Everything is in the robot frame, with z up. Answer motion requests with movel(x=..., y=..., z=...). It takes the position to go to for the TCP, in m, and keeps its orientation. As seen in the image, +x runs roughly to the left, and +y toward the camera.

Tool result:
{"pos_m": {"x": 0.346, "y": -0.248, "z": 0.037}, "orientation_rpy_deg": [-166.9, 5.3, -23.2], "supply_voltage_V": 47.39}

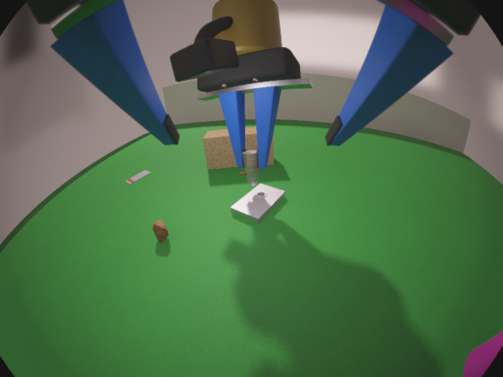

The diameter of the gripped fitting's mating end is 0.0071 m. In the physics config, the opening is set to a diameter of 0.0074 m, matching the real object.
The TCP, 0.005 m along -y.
movel(x=0.346, y=-0.253, z=0.037)
